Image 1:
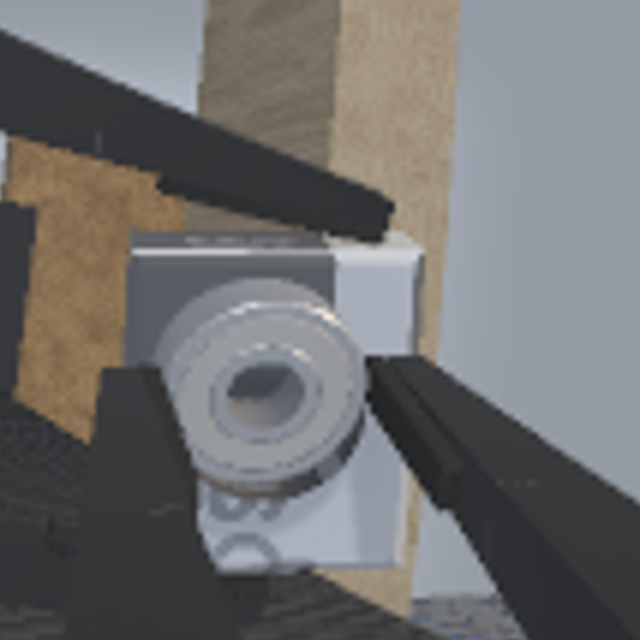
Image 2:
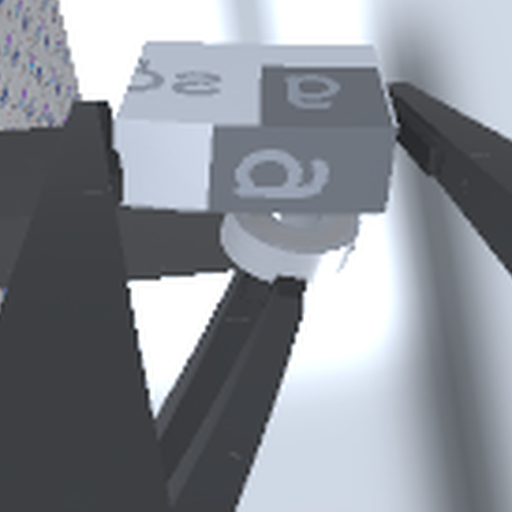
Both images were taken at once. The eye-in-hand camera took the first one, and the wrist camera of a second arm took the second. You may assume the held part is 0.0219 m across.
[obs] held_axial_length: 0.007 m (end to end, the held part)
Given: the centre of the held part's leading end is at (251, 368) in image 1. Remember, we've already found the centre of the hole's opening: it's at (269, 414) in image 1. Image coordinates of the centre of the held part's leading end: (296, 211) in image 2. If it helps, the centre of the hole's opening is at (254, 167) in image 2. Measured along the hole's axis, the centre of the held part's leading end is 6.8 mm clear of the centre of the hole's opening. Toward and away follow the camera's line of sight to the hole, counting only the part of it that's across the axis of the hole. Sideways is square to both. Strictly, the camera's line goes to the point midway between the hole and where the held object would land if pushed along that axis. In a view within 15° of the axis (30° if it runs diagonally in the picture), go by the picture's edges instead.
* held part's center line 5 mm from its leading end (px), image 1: (261, 386)
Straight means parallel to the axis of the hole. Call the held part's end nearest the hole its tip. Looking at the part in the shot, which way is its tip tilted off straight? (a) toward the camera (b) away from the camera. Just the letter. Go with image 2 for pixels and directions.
a
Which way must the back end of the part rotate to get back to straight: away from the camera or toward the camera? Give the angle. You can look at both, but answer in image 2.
Toward the camera, 6°
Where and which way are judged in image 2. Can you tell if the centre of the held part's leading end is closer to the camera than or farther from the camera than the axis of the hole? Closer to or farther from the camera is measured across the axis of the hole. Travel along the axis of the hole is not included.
closer
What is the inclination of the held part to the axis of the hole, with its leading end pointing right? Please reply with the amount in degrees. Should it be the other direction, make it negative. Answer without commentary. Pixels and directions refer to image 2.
10
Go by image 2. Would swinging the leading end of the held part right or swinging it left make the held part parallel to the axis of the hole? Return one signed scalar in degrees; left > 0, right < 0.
10
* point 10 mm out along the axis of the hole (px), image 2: (250, 217)
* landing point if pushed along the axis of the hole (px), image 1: (246, 354)
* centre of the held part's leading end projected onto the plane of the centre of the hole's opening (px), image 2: (300, 177)
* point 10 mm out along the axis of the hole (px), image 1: (279, 438)
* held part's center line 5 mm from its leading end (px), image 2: (288, 234)
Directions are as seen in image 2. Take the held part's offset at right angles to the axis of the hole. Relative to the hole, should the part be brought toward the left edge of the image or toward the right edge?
It should be brought toward the left edge.
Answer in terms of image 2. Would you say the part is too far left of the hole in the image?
No
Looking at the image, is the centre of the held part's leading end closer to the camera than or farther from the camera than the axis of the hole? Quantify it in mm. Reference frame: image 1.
8.0 mm closer
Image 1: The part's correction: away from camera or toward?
Away from the camera.
